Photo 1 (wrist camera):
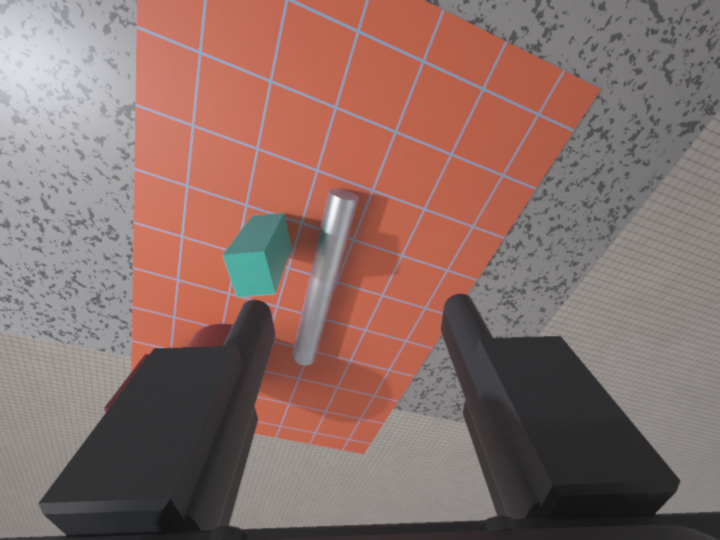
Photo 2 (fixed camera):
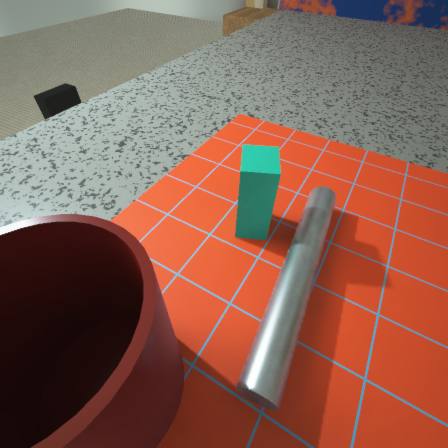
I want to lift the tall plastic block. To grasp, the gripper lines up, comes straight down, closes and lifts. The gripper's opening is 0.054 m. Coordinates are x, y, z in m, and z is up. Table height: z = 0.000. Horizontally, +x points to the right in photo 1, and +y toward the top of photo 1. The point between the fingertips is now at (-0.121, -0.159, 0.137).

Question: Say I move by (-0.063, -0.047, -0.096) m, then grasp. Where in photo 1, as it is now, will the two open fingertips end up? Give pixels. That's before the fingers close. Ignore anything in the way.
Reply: (217, 282) and (300, 279)

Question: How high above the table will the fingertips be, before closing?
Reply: 0.041 m

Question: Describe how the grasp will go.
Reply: It's held firmly, and lifts cleanly.
